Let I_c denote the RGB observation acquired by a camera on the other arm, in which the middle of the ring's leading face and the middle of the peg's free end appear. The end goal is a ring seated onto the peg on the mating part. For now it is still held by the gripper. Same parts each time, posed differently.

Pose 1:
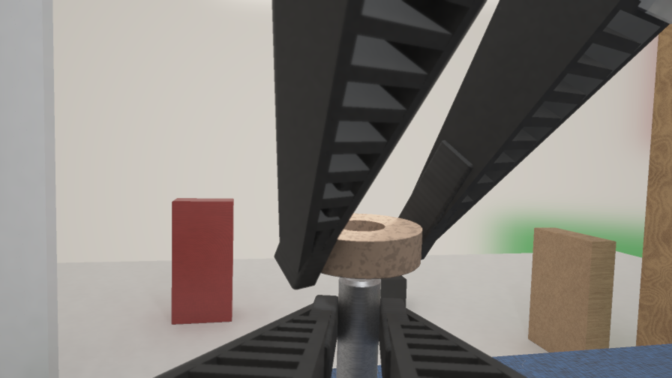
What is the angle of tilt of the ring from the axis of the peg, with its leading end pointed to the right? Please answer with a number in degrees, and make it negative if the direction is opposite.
0.0
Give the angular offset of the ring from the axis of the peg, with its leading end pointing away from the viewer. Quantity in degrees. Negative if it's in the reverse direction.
0.0
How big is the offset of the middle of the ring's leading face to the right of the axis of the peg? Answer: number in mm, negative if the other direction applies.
-0.4
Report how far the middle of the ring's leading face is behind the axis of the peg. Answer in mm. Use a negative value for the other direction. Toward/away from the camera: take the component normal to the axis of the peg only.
+0.6
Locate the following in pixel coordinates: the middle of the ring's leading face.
x=359, y=258
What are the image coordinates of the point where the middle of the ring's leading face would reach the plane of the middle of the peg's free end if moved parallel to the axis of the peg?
x=358, y=275
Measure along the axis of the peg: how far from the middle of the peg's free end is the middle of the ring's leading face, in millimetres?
5.0 mm

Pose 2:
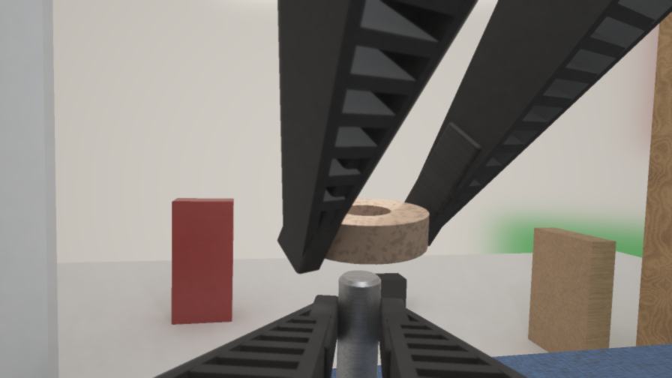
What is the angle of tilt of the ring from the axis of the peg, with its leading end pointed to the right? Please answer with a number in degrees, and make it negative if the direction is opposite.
+0.5
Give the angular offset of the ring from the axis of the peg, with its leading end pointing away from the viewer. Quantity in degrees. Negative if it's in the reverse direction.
+1.4
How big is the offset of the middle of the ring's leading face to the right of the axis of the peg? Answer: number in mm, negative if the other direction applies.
+1.0
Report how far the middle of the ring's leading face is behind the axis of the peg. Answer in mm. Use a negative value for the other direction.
-1.6
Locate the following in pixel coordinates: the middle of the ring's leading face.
x=364, y=244
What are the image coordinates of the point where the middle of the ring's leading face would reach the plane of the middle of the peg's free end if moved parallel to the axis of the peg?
x=363, y=277
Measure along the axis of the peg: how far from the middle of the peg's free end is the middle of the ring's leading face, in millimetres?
10.0 mm

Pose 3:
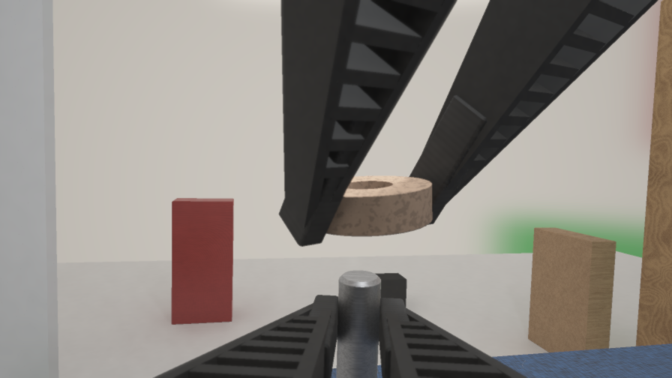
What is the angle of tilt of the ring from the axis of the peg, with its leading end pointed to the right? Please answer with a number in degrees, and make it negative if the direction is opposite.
+4.0
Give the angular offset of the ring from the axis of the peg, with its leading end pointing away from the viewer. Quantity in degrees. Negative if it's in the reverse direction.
+1.6
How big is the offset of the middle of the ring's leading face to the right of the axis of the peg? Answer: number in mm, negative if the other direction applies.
+1.8
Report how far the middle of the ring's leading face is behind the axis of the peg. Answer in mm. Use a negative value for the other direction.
-2.3
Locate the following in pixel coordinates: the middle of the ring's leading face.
x=368, y=219
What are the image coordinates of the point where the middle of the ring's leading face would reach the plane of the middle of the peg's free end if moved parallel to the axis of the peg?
x=366, y=278
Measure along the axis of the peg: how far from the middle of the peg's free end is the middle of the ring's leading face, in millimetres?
17.4 mm

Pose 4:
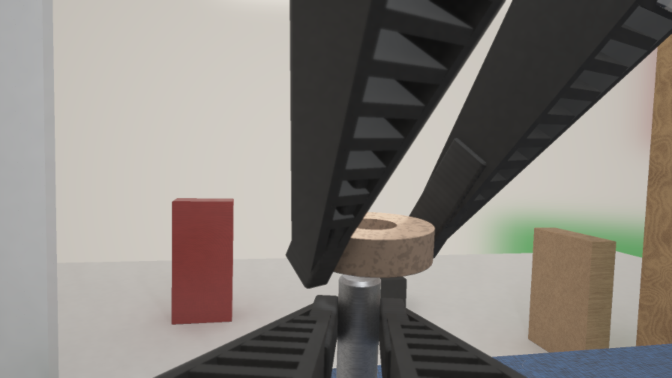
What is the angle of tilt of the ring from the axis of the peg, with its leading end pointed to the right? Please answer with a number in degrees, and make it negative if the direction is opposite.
0.0
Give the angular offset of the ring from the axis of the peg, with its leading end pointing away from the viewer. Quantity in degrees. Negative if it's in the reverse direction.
0.0
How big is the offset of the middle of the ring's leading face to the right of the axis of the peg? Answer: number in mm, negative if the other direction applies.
+2.9
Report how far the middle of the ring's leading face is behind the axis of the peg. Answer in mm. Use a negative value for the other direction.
-0.1
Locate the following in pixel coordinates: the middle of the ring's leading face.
x=370, y=257
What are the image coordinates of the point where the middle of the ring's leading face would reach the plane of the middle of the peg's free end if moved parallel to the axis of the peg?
x=369, y=276
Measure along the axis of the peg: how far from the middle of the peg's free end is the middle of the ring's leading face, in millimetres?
5.7 mm

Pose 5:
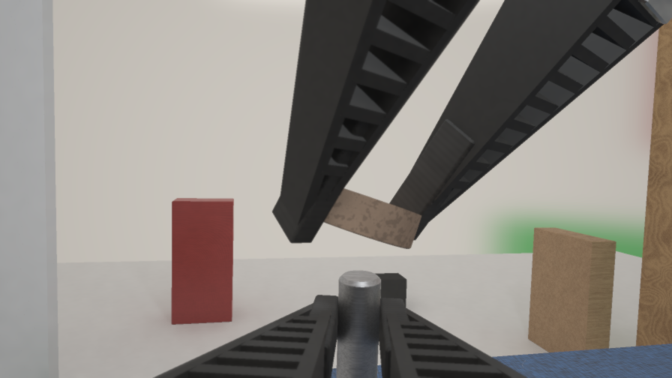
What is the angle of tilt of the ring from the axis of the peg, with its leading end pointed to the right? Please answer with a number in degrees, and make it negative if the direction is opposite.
-16.9
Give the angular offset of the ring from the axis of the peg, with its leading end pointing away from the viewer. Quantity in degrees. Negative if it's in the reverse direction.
-10.1
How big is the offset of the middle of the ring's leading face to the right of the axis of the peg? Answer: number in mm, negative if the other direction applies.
-2.8
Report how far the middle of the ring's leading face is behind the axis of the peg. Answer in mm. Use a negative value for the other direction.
+1.2
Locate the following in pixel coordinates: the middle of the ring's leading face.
x=352, y=228
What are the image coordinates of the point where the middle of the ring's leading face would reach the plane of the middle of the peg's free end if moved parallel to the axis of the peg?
x=350, y=274
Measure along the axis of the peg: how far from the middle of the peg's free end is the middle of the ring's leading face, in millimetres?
13.9 mm

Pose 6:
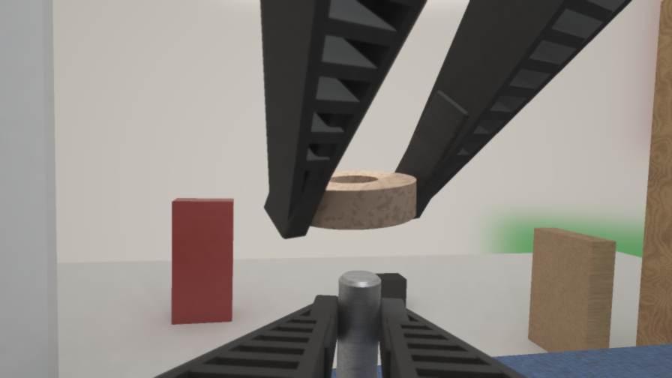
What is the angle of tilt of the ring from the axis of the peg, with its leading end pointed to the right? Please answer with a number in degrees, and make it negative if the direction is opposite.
+2.4
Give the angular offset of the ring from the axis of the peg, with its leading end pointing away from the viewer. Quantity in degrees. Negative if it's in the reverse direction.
+2.0
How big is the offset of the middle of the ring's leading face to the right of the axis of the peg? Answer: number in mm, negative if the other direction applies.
-2.6
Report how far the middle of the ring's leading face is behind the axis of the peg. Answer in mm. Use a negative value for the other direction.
-0.9
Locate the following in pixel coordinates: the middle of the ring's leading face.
x=353, y=213
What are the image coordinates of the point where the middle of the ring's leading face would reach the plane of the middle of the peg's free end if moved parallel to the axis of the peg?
x=351, y=276
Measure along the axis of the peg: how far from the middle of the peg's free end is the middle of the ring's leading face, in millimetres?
18.7 mm

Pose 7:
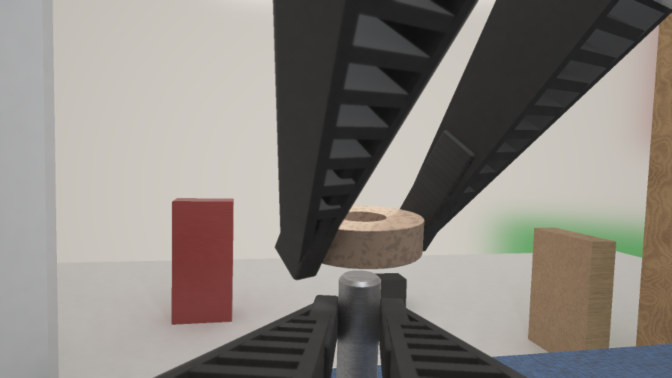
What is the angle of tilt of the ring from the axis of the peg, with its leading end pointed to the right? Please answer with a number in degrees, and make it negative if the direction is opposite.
+0.1
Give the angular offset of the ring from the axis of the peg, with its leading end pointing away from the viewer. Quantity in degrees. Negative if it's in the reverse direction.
+0.1
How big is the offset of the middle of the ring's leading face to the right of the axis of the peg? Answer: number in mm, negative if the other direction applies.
-0.1
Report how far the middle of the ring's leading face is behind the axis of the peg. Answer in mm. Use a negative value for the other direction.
+0.1
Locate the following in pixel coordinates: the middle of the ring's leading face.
x=360, y=250
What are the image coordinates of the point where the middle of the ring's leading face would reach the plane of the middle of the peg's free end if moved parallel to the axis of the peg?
x=359, y=275
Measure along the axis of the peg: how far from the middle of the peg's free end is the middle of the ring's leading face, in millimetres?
7.8 mm

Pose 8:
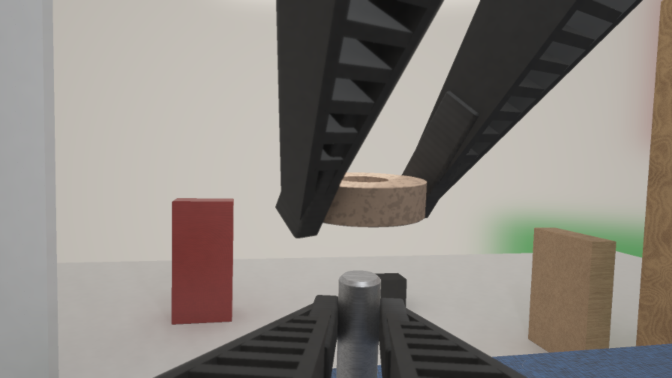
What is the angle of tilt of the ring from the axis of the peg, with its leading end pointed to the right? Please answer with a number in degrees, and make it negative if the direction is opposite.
0.0
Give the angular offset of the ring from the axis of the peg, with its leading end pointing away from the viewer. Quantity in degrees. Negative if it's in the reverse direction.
0.0
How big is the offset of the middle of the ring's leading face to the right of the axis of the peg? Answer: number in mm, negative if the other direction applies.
0.0
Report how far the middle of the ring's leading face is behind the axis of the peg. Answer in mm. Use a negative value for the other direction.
0.0
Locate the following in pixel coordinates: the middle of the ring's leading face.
x=362, y=213
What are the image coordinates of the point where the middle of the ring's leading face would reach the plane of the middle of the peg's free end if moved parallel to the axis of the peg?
x=360, y=275
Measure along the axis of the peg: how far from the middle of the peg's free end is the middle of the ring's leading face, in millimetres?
18.7 mm
